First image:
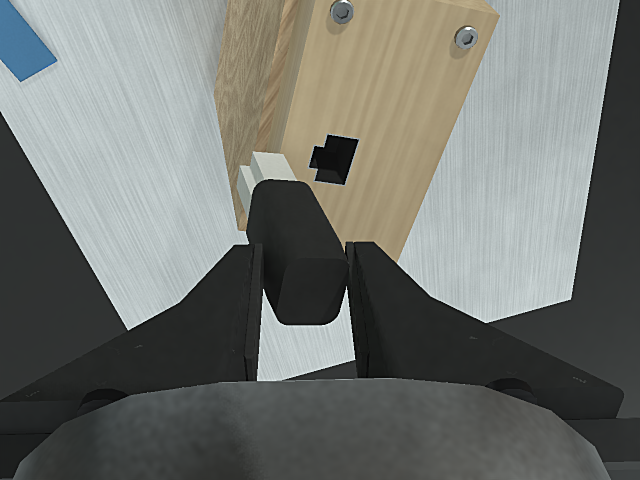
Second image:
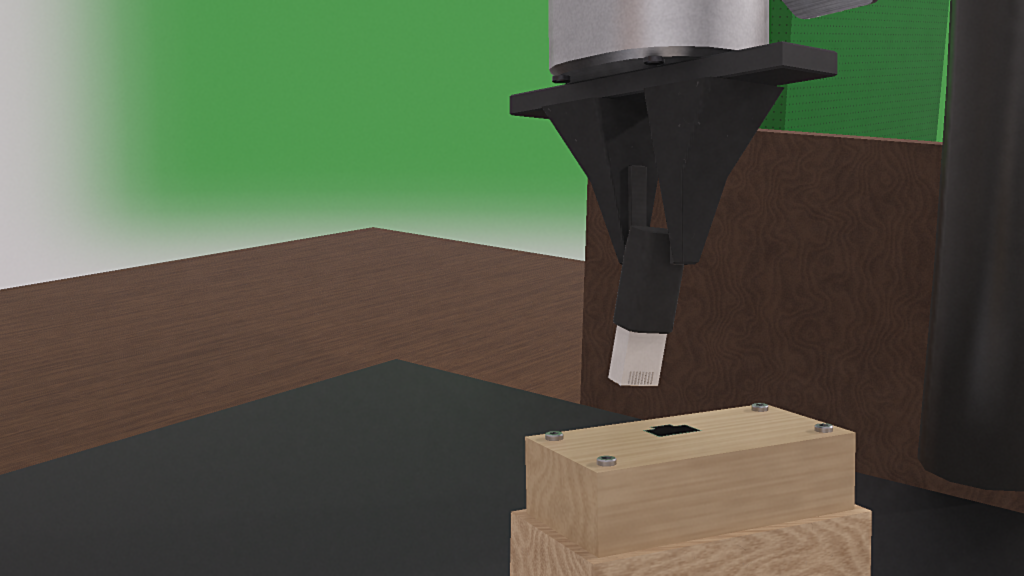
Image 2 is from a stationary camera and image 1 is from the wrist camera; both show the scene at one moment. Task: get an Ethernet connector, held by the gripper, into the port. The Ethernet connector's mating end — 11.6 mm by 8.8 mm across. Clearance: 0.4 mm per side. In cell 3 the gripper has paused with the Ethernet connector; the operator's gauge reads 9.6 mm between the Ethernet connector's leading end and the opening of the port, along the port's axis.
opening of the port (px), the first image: [336, 160]
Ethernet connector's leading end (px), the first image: [263, 177]
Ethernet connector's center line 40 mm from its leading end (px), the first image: [310, 287]
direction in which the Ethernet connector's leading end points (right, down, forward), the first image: [-0.25, -0.53, 0.81]
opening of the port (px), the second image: [672, 430]
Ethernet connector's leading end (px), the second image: [632, 382]
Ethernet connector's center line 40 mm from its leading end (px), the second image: [657, 235]
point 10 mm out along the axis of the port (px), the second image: [672, 392]
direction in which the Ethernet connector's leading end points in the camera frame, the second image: [-0.15, 0.97, 0.18]
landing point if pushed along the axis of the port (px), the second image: [633, 417]
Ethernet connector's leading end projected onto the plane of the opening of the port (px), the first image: [261, 154]
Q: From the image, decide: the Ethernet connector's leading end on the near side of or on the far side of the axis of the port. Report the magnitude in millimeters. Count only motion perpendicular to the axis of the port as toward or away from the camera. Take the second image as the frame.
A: far side, 14.0 mm
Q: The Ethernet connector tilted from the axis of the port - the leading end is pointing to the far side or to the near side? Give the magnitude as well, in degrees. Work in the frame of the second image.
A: far side, 2.1 degrees
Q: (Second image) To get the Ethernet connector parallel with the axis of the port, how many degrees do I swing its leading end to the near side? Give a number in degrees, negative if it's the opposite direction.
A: 2.1
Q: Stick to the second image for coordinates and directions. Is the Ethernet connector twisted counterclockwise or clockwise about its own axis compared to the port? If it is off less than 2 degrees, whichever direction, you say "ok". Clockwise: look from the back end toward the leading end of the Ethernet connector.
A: ok
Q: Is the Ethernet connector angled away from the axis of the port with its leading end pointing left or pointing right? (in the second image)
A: left
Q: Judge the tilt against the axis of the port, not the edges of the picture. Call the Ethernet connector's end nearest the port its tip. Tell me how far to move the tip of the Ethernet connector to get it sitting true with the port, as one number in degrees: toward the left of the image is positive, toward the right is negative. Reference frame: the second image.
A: -9.9°
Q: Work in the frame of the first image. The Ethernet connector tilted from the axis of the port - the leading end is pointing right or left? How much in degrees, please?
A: left, 9.1 degrees
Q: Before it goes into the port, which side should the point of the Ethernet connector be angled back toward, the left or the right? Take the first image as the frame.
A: It should be angled back toward the right.
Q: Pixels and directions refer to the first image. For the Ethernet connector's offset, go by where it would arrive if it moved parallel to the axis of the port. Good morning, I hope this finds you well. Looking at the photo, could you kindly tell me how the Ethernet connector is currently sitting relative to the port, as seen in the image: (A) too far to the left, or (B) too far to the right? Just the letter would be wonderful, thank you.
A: A
